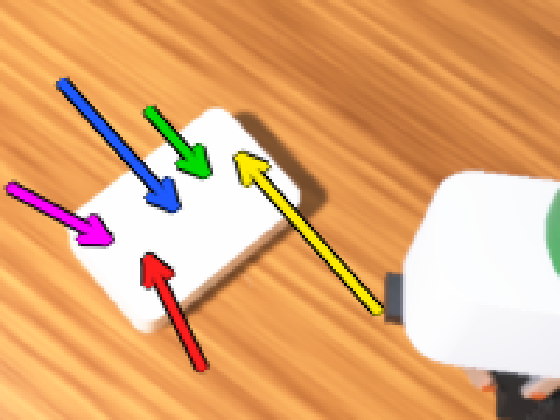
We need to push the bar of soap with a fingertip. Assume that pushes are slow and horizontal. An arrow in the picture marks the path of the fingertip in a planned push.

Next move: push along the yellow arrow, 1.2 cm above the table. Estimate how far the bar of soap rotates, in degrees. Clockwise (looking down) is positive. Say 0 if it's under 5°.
-42
